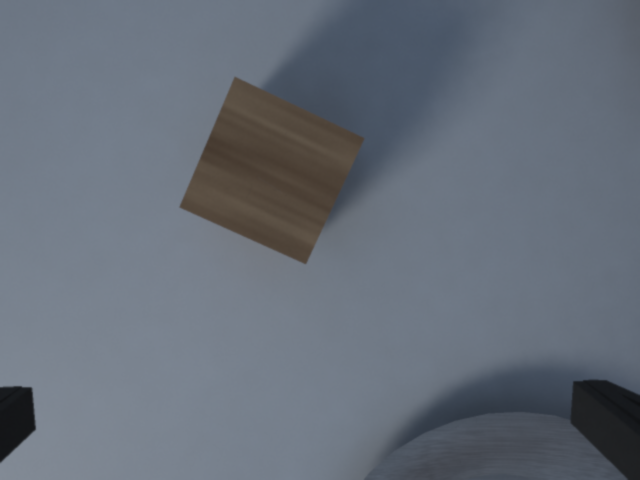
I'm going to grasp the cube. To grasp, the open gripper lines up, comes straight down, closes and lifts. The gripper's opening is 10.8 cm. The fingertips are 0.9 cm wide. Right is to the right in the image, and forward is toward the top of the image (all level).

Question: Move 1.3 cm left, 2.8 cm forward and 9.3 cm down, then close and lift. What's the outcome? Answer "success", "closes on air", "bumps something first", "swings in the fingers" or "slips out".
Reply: slips out
